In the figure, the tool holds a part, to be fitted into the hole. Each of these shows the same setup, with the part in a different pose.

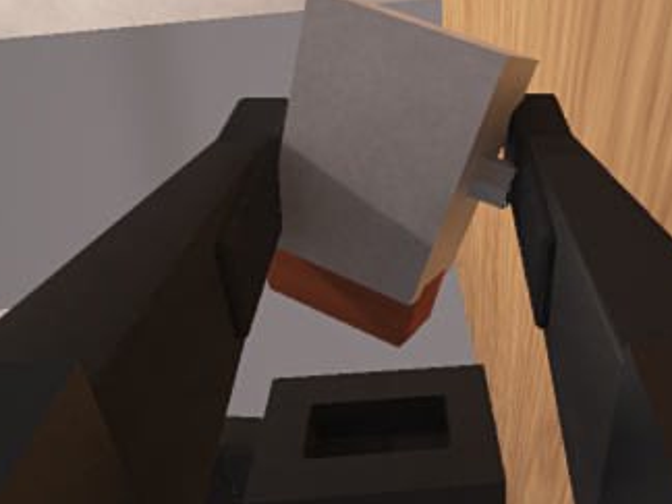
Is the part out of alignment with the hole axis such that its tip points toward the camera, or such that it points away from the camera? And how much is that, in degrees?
6° toward
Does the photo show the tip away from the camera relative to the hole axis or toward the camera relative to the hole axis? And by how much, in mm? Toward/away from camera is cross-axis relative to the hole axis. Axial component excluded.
0 mm

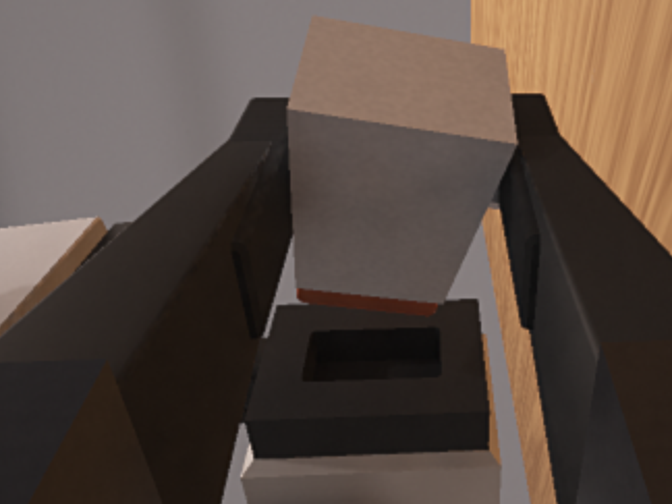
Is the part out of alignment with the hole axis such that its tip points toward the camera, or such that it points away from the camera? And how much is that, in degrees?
14° away
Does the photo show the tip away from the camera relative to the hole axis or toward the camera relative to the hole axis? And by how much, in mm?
2 mm away

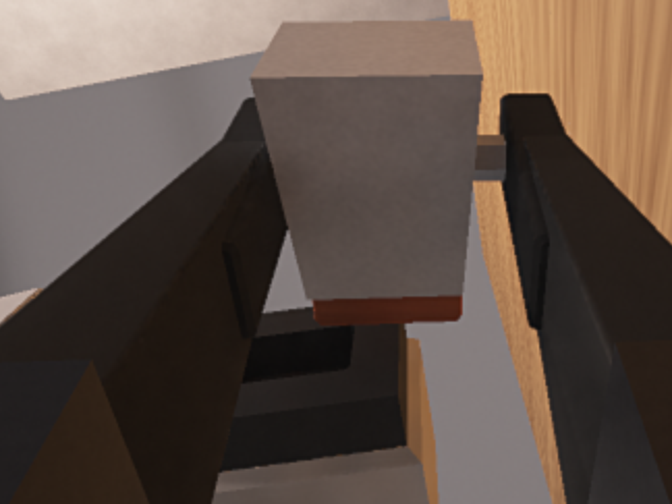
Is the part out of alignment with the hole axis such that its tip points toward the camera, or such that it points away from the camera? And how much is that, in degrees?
10° away

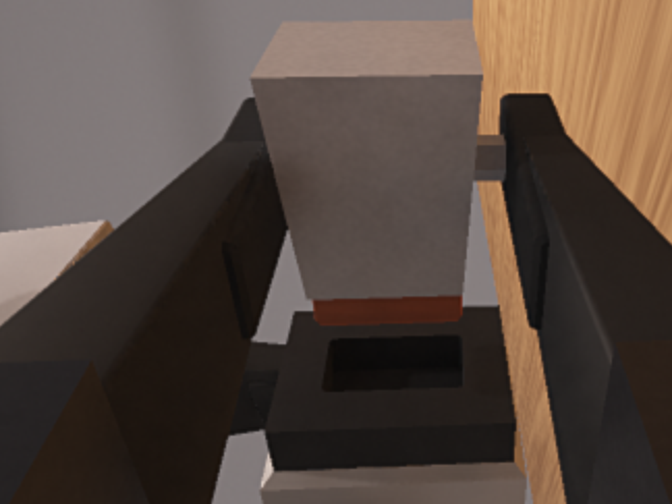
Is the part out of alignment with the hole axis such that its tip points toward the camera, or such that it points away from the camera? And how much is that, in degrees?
0°
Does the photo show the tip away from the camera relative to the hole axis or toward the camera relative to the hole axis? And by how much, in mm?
0 mm

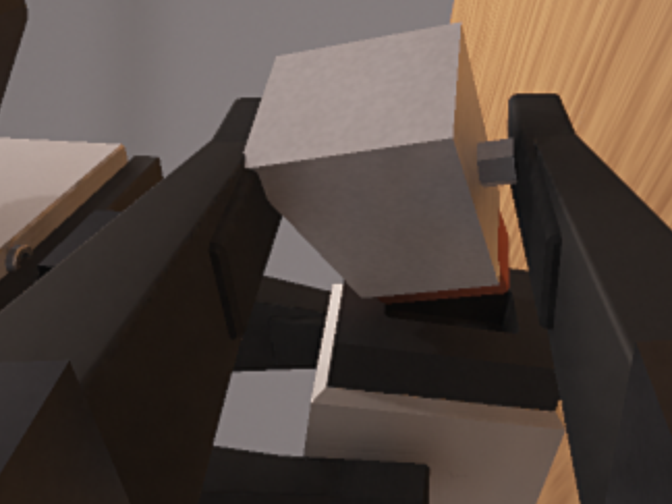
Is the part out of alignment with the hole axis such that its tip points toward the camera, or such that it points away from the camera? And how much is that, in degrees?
27° away
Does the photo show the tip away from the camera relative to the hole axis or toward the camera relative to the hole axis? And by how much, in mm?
0 mm
